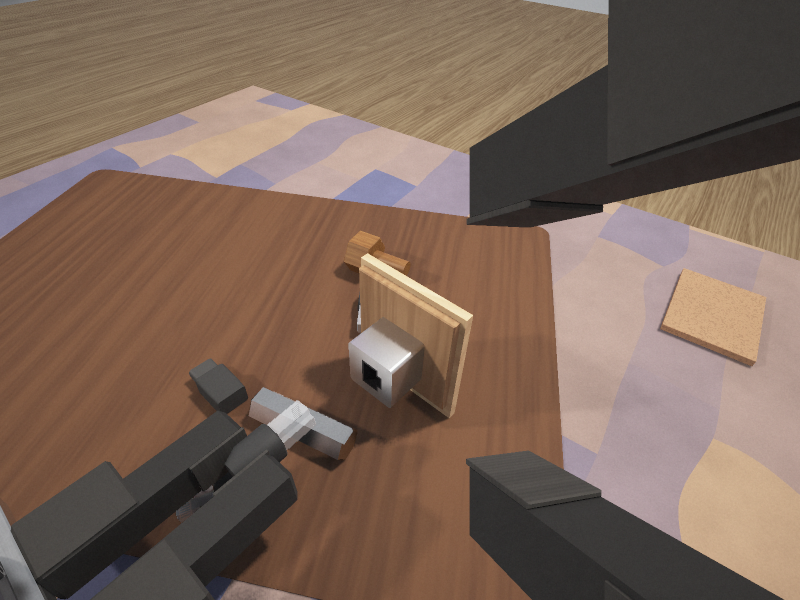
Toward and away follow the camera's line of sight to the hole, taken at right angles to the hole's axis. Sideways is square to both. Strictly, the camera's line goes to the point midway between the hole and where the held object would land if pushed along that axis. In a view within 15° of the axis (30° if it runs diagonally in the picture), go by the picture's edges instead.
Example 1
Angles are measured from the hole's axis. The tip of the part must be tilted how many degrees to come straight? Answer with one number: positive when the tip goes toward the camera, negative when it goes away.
-3°

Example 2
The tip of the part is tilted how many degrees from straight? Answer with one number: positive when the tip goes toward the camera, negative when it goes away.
+3°

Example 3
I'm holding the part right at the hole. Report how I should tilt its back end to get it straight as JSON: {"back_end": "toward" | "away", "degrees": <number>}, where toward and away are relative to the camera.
{"back_end": "toward", "degrees": 3}

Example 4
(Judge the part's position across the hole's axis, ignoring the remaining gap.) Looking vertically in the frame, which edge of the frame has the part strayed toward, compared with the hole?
The top edge

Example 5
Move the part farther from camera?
No

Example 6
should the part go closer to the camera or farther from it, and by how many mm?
closer to the camera, 1.6 mm
